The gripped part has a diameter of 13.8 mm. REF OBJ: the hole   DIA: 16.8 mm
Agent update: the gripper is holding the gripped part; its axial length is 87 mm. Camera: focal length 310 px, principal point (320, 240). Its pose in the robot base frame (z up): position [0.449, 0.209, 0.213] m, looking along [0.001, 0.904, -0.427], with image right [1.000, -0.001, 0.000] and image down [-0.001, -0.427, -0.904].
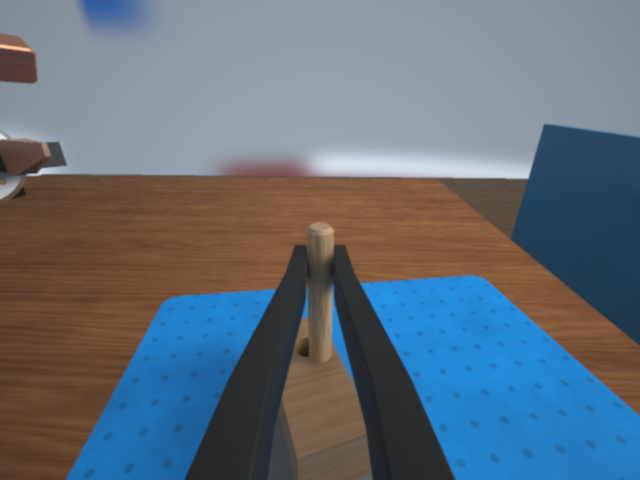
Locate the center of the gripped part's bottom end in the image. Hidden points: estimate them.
(320, 356)

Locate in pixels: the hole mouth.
(307, 347)

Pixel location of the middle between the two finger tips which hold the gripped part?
(319, 260)

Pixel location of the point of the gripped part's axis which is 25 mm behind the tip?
(320, 324)

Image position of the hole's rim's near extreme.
(307, 357)

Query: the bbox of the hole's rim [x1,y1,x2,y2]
[294, 337, 320, 357]

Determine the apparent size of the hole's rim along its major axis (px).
26

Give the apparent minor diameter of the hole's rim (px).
19

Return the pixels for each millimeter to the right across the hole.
1.6

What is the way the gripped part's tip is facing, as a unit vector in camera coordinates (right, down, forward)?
[0.00, 0.90, 0.43]

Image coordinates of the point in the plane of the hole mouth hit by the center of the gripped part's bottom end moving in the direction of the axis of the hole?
(320, 356)

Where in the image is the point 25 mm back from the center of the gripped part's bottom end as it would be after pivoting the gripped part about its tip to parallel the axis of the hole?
(320, 324)

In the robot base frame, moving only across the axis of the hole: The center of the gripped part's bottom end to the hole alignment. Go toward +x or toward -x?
-x

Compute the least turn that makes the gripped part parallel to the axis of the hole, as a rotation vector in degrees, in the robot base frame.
[0, 0, 0]

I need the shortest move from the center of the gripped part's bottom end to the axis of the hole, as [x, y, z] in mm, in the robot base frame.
[-8.0, 8.0, 0.0]

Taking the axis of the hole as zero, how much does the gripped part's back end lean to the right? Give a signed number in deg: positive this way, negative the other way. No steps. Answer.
0

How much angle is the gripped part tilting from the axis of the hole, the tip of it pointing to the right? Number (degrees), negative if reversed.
0

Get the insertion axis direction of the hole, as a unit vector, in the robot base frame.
[0.00, 0.00, -1.00]

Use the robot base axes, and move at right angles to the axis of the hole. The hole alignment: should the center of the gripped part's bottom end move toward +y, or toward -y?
+y

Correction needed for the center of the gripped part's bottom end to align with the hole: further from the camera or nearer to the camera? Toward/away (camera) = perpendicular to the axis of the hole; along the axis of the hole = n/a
Further
